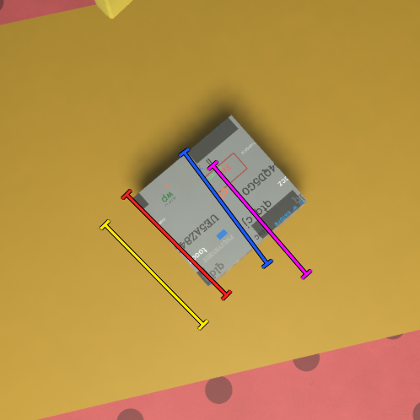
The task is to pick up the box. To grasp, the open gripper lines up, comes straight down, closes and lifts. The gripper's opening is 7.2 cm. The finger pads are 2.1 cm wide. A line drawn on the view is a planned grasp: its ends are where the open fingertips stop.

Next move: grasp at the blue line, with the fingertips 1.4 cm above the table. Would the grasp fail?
No
